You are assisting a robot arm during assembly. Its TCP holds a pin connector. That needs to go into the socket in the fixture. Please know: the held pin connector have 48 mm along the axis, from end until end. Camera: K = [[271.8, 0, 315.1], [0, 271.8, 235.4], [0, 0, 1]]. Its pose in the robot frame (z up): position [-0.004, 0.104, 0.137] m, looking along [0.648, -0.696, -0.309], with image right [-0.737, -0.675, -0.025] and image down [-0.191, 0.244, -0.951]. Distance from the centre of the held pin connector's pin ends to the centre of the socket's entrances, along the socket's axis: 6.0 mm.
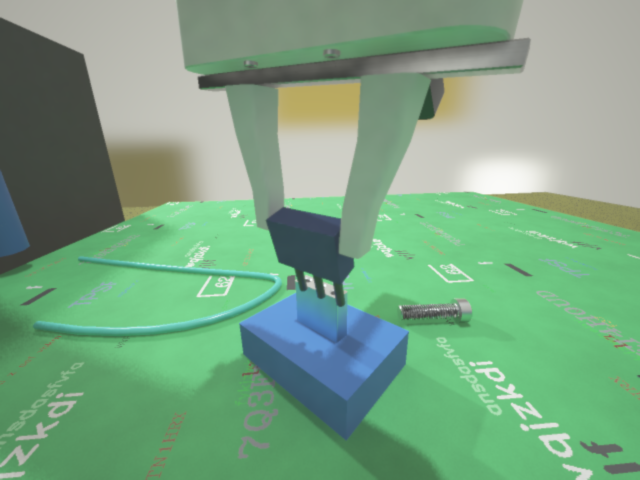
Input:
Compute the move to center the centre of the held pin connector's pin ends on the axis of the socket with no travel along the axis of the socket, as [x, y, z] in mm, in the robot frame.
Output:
[15.1, -15.8, 0.0]
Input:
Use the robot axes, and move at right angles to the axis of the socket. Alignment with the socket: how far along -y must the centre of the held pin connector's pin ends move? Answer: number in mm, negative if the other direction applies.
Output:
+15.8
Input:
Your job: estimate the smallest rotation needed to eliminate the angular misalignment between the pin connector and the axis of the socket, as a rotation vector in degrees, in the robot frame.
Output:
[17, 5, 0]
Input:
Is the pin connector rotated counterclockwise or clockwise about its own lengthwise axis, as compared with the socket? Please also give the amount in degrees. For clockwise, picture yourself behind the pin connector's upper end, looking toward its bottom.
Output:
Counterclockwise, 7°
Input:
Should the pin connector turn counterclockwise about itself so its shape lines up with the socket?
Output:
No
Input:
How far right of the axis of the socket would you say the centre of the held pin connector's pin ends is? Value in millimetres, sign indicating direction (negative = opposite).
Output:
+0.6
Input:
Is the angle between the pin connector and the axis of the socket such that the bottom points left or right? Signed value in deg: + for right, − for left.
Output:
+8
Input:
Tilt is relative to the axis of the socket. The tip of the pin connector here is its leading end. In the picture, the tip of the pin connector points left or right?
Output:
right
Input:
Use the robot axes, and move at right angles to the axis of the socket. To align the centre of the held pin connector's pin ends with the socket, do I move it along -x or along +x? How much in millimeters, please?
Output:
+x, 15.1 mm
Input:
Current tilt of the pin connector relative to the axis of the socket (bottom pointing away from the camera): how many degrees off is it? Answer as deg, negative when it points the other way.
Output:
+16
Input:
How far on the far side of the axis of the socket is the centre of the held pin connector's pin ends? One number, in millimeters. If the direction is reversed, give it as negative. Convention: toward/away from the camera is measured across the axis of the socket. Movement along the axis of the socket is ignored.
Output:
-21.9
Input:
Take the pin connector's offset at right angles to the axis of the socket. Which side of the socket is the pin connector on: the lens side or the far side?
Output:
the lens side
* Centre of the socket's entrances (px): (320, 285)
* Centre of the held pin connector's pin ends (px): (321, 295)
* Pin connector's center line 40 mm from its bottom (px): (308, 234)
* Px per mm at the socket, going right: 1.6
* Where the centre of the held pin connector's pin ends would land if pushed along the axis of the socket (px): (321, 305)
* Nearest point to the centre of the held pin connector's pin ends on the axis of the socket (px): (319, 277)
